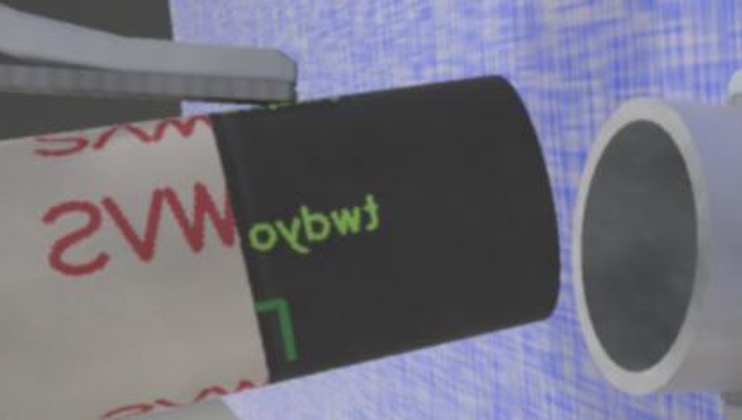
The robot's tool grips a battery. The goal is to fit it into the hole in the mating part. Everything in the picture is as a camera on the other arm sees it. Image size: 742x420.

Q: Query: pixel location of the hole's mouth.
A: [633, 245]
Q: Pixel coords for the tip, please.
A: [520, 198]
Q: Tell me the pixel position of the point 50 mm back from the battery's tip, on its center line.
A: [94, 277]
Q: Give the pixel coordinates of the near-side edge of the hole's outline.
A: [697, 250]
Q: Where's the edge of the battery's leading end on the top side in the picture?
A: [496, 74]
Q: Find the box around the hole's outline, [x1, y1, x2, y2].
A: [580, 119, 697, 372]
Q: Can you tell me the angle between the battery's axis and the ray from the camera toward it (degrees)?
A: 75.5°
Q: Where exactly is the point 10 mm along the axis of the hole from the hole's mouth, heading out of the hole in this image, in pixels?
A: [564, 243]
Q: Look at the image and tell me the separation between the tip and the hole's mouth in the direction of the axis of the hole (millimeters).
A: 13.3 mm
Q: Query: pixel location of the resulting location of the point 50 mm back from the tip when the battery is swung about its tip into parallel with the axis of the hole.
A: [82, 174]
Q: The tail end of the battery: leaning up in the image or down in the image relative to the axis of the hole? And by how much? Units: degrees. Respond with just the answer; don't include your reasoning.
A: down, 13.3°
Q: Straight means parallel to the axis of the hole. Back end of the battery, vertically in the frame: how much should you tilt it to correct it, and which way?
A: 13.3°, up
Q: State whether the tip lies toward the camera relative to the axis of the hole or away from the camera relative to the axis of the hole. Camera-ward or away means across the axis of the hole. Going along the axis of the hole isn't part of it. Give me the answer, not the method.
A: away
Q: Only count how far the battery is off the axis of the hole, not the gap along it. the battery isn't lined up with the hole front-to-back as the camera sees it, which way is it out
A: back, away from the camera
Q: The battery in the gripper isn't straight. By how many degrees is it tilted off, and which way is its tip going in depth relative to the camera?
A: 6.8°, tip toward the camera
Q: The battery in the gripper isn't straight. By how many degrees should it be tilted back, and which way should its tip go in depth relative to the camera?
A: 6.8°, tip away from the camera
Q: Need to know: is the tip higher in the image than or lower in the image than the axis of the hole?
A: higher
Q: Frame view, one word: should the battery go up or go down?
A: down
